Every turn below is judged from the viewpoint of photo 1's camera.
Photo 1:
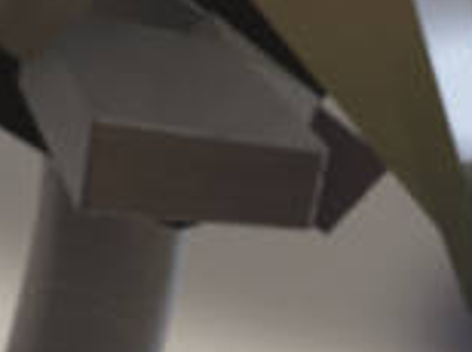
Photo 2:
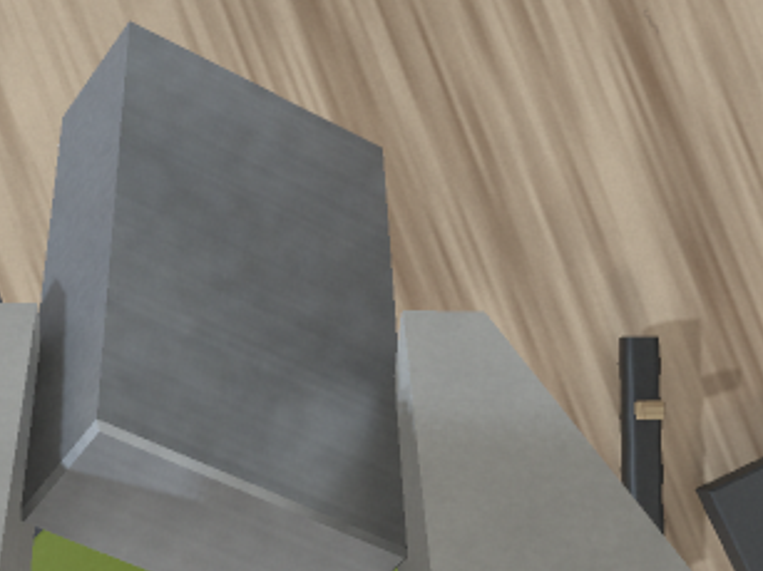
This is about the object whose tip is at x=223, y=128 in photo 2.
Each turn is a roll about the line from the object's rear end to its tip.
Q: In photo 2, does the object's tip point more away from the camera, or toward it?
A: away
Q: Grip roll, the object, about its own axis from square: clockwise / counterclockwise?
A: counterclockwise
